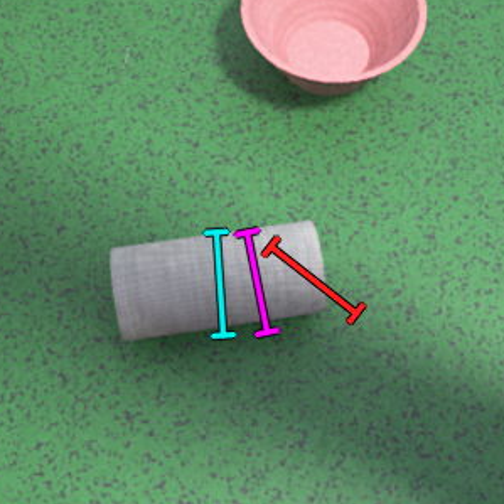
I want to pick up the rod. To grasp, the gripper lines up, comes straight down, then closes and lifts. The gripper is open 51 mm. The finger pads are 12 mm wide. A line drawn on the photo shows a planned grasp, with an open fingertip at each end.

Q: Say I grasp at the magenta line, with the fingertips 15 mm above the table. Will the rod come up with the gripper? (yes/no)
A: yes
